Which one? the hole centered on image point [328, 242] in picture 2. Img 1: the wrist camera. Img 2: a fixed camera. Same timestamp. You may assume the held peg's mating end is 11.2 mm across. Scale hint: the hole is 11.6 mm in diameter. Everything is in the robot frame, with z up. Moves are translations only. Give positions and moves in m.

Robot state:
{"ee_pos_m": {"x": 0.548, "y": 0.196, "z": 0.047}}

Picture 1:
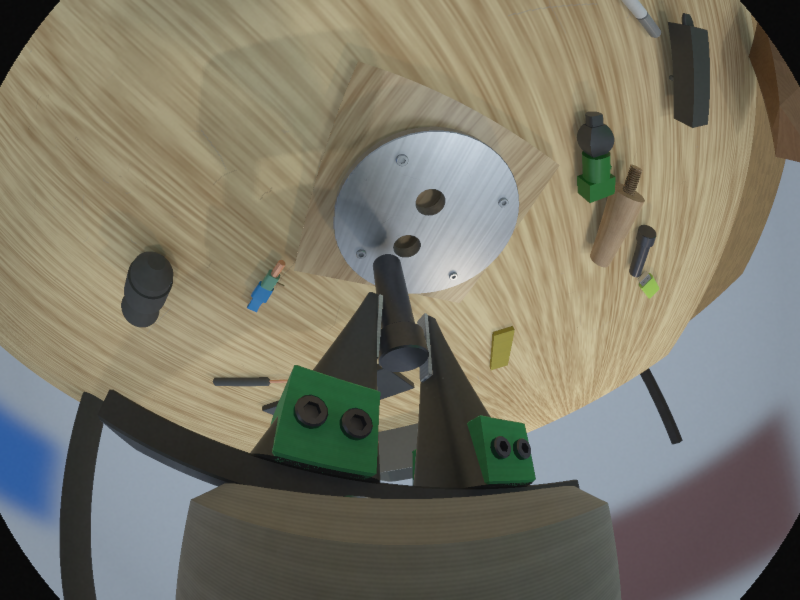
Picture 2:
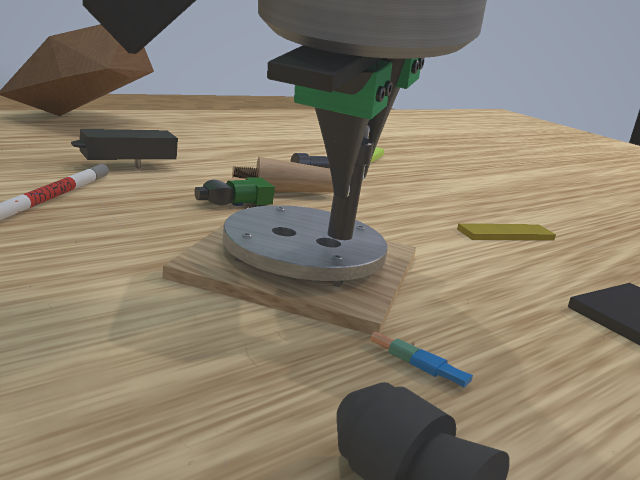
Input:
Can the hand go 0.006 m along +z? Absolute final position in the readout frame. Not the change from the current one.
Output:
{"x": 0.548, "y": 0.196, "z": 0.053}
